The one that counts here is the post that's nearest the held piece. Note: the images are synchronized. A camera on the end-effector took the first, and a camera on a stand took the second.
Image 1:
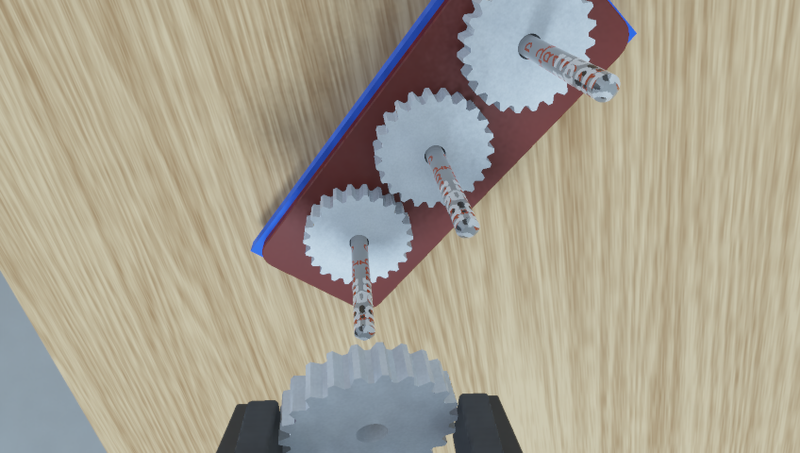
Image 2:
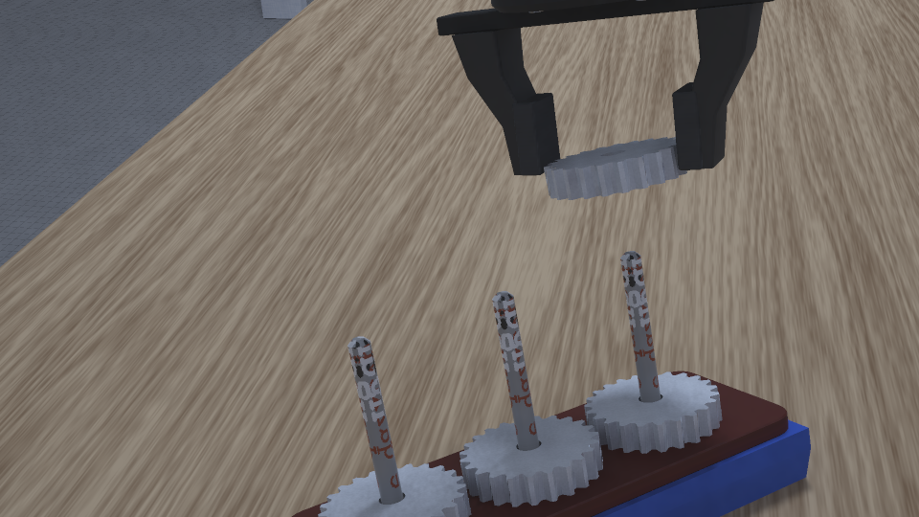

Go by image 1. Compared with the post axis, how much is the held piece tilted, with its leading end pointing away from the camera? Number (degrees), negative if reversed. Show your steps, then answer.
If it were straight, the held piece would be seen about 55° from end-on
It's seen about 56° from end-on
Its back end leans 56 - 55 = 1° farther from the camera, so its leading end points closer to the camera
Answer: -1
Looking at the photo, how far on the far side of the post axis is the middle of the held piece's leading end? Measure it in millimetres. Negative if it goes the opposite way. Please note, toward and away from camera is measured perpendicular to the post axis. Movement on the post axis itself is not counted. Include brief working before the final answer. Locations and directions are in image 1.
Image 1: leading end at (367, 399), post at (364, 336)
Image 2: leading end at (619, 182), post at (629, 252)
Let g be the gap along the axis, d the offset away from image 1's camera, and s the offset to the right in image 1
s ≈ -0.2 mm
In image 1 it looks 16.6 mm out along the axis: 0.73 g + 0.68 d = 16.6
In image 2 it looks 22.8 mm out along the axis: 0.97 g + 0.25 d + 0.08 s = 22.8
Solving: g = 23.8 mm, d = -1.2 mm
Answer: -1.2
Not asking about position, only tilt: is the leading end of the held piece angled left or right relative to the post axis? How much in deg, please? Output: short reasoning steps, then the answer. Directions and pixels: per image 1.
Leading end at (367, 399)
10 mm back along its center line: (372, 435)
If it were straight, that would be at (370, 434)
The difference has a component of 2.2 px right
At about 4.02 px/mm, that's 2.2 / 4.02 = 0.5 mm
Its back end leans asin(0.5 / 10) = 3° that way, so its leading end points left
Answer: Left, 3 degrees
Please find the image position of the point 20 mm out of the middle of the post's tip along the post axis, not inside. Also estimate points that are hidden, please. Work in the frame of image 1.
(368, 390)
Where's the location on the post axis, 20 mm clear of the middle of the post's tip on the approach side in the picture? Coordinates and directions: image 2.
(621, 193)
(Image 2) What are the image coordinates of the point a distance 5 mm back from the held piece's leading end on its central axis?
(616, 167)
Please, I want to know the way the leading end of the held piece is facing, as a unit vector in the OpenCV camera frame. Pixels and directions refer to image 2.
[0.21, 0.96, 0.20]
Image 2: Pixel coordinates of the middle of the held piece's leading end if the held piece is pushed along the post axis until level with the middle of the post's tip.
(629, 253)
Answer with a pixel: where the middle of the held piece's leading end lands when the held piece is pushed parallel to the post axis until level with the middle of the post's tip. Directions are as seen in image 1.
(363, 333)
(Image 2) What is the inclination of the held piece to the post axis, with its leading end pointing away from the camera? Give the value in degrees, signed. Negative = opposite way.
-2
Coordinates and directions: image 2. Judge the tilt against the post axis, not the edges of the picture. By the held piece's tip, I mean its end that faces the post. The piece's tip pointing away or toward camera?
toward
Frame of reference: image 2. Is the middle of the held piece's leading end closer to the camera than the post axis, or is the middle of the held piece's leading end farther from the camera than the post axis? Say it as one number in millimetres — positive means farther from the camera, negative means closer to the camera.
-1.6
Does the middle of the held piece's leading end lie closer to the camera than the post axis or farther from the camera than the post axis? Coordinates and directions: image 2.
Closer
